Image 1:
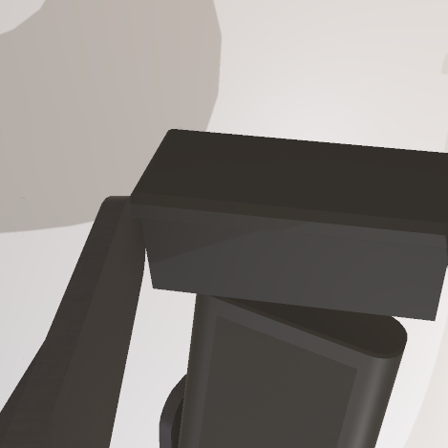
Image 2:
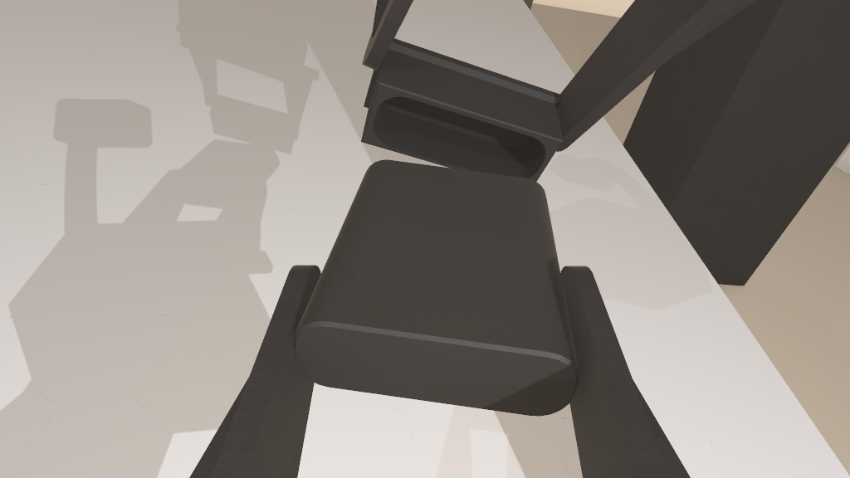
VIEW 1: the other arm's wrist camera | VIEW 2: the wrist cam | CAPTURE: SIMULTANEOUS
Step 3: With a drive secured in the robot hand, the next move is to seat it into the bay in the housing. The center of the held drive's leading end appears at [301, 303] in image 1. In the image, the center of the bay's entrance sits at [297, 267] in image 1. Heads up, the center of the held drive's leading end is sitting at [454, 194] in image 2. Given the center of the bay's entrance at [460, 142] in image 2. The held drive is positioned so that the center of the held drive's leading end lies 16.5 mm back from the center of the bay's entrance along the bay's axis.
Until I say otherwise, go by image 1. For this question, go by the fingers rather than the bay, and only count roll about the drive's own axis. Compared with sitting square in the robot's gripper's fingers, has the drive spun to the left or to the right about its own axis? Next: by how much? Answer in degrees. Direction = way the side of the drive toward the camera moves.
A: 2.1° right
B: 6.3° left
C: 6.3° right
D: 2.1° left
C
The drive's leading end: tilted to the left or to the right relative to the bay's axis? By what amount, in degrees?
8.2° right
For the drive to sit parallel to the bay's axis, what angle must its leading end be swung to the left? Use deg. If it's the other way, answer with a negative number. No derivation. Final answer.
+8.2
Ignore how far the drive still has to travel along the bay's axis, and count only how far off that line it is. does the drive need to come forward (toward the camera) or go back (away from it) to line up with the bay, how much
forward, 5.3 mm
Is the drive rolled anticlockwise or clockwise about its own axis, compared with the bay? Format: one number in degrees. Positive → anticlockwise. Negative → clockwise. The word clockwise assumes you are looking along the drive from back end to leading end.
+13.5
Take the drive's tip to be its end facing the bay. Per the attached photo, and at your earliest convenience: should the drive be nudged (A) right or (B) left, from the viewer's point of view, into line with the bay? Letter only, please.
B
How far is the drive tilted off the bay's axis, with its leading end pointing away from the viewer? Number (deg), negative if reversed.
+11.6
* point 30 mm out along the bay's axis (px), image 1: [295, 360]
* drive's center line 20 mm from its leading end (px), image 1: [287, 371]
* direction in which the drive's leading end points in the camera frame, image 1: [0.16, -0.90, -0.40]
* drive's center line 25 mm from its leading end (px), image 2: [448, 245]
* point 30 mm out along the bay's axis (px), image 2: [459, 216]
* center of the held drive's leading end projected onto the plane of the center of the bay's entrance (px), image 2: [455, 156]
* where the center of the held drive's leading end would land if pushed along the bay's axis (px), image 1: [302, 249]
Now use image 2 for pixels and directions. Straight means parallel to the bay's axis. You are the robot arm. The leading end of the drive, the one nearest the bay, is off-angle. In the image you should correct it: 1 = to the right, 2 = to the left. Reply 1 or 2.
2
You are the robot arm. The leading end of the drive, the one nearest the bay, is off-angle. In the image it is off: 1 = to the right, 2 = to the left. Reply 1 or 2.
1
